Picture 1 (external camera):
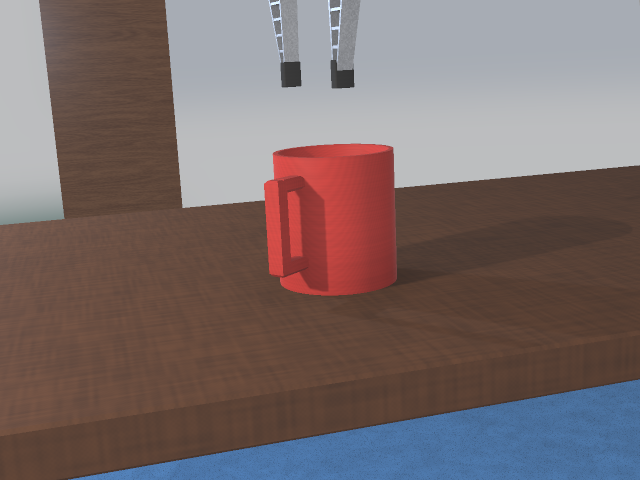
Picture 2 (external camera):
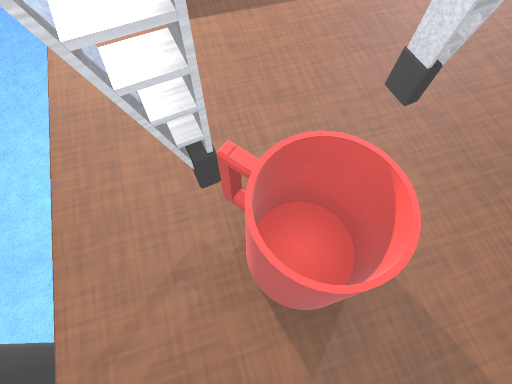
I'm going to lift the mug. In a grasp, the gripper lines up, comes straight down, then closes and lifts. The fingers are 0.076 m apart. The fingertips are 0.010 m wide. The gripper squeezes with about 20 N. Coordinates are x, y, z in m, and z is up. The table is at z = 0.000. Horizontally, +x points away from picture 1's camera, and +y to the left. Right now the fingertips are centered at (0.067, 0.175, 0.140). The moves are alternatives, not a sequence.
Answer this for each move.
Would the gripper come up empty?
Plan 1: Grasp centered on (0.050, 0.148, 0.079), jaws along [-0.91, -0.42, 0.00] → No.
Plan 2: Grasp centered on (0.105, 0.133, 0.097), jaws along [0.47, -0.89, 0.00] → Yes.
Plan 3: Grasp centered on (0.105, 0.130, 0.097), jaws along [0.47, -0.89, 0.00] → Yes.
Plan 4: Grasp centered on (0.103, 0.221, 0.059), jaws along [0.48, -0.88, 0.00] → Yes.
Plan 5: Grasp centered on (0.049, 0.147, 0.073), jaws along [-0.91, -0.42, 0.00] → No.
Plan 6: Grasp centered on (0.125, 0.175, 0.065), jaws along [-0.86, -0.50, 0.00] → No.
